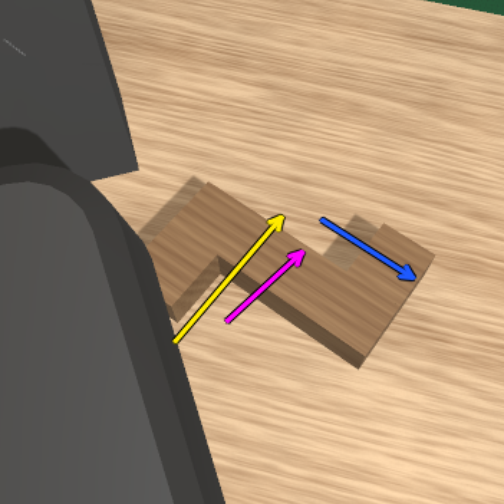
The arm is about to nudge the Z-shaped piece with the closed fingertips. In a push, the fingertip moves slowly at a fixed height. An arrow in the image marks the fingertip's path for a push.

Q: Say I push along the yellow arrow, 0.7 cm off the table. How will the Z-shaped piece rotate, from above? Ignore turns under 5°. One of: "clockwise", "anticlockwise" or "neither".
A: clockwise
